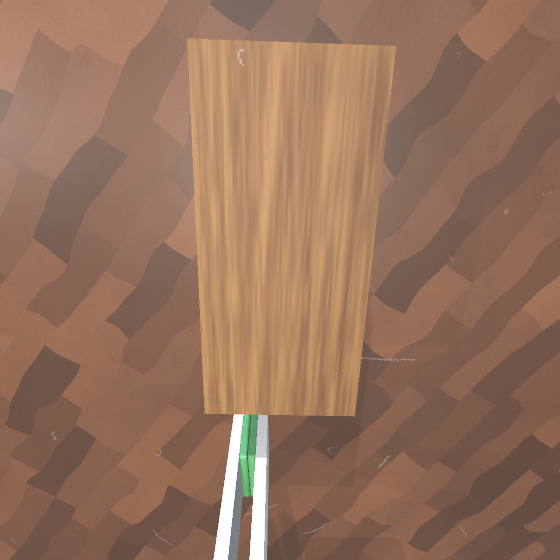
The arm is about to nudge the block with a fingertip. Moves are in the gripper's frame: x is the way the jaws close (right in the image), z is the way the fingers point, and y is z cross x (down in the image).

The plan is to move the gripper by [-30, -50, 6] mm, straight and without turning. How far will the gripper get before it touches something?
All the way

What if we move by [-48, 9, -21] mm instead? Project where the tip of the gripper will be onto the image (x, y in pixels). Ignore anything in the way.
[95, 508]

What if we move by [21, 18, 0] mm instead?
[308, 463]

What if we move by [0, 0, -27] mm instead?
[246, 505]

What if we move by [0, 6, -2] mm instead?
[253, 446]
